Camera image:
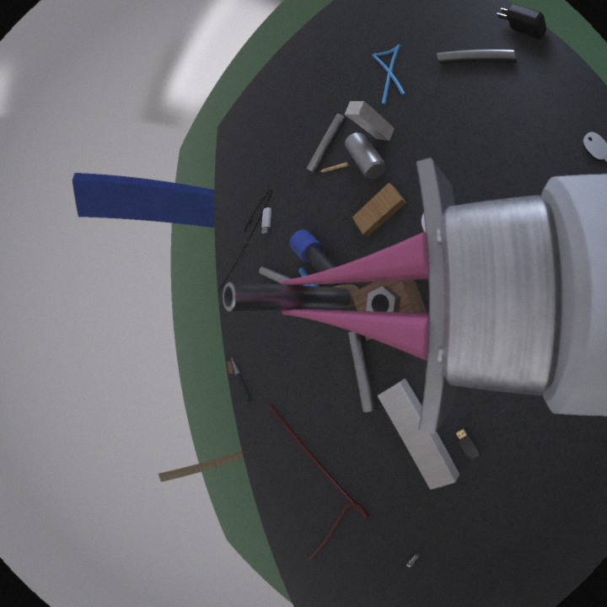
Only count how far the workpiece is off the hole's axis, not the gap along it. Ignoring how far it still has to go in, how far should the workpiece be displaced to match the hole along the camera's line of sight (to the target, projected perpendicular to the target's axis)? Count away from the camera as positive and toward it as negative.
-7 mm
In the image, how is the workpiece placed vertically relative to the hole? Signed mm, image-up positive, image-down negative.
+6 mm
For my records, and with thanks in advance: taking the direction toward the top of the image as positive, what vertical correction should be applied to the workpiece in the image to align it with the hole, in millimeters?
-6 mm
